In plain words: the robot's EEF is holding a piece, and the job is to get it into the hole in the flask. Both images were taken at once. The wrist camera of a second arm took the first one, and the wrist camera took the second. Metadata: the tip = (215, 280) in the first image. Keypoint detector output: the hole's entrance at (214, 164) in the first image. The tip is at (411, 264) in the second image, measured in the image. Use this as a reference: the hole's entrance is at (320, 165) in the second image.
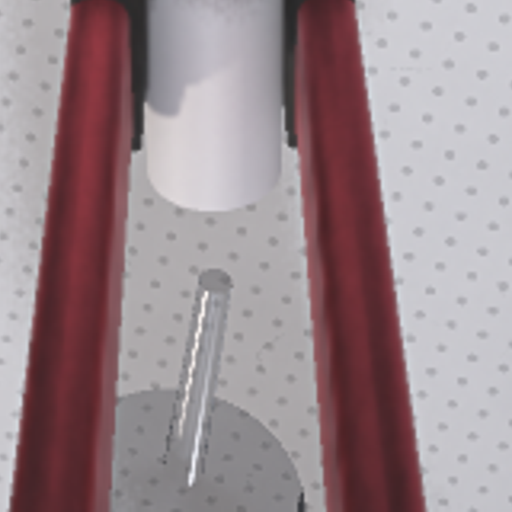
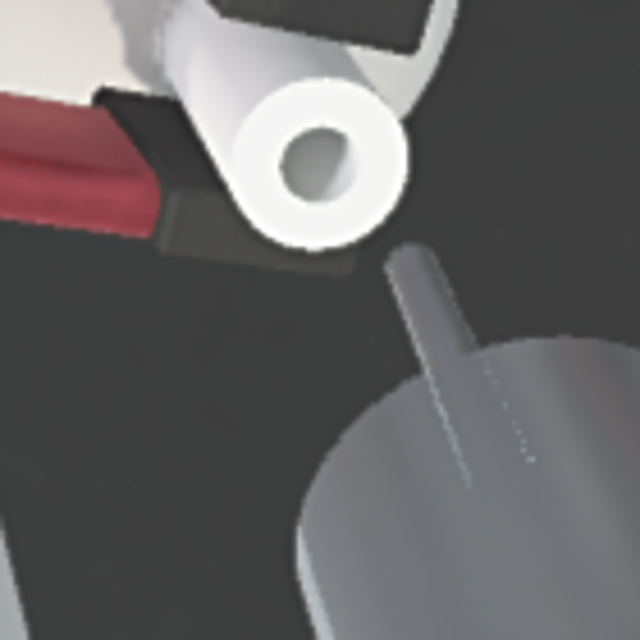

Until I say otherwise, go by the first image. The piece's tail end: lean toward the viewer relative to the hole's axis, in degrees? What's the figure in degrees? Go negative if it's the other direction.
0
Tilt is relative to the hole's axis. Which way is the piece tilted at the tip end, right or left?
Right
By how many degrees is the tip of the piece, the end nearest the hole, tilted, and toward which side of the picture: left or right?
9° to the right
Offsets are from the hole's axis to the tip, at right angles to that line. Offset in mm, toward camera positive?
-2.0 mm
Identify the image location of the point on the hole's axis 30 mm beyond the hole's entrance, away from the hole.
(217, 451)
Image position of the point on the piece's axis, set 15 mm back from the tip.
(191, 418)
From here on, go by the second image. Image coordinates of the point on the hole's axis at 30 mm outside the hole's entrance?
(466, 394)
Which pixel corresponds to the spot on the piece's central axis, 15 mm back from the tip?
(477, 421)
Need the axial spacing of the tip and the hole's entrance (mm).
13.5
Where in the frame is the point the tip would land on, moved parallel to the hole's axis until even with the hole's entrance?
(350, 172)
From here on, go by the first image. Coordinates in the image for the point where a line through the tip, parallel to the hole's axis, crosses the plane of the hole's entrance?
(214, 149)
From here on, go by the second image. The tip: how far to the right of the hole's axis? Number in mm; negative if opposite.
1.9
